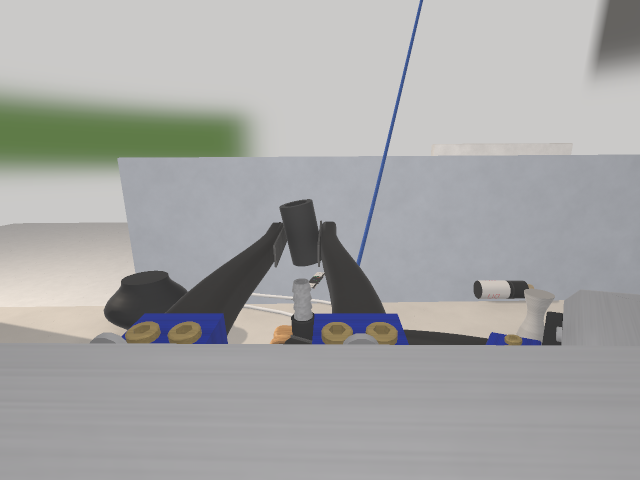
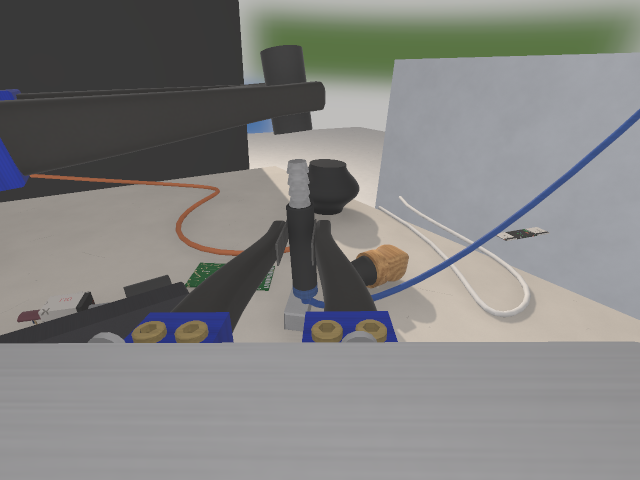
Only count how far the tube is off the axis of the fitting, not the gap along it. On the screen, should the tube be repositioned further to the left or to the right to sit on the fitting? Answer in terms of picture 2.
It should be repositioned further to the right.
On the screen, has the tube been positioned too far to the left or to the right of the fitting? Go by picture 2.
It has been positioned too far to the left.
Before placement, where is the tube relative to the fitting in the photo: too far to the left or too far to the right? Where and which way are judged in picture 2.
It's too far to the left.
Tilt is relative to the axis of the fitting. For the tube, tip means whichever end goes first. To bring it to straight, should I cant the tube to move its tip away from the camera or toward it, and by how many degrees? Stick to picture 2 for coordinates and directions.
Tip away from the camera, 7°
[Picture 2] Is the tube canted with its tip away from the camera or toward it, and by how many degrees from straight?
Tip toward the camera, 7°
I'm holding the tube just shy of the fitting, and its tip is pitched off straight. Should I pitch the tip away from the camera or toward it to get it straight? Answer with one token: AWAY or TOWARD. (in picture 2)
AWAY
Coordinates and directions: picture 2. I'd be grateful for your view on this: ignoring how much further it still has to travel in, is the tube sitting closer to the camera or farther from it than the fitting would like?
closer
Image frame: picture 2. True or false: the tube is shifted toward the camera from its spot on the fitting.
True
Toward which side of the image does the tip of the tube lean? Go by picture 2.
Right
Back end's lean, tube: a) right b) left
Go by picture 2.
b
